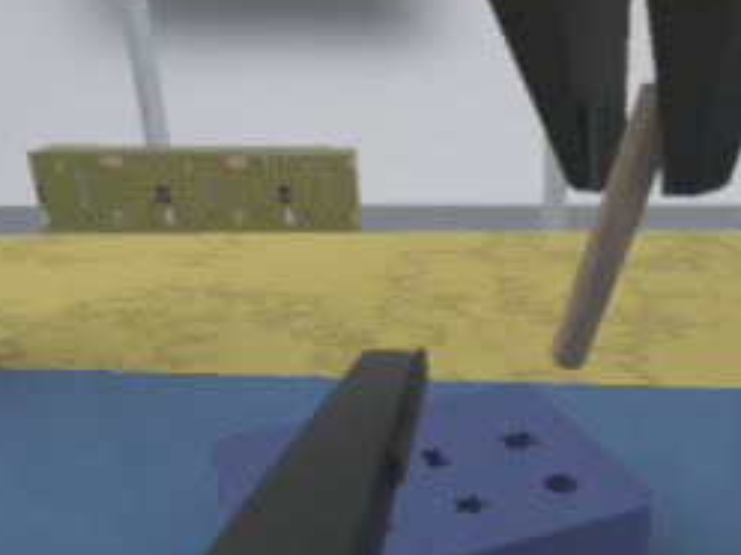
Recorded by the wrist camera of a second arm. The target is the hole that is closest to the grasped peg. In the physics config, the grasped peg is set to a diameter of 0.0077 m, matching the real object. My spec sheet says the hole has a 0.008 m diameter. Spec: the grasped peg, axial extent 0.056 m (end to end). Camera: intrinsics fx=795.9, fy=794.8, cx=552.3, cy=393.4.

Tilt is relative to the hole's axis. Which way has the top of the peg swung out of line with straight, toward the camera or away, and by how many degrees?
Toward the camera, 17°
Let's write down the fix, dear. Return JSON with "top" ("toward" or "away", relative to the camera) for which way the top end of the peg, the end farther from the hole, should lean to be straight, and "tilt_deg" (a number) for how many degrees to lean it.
{"top": "away", "tilt_deg": 17}
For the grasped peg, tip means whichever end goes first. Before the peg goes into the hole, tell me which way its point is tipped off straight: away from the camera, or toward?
Away
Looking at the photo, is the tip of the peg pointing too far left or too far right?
It's pointing too far left.
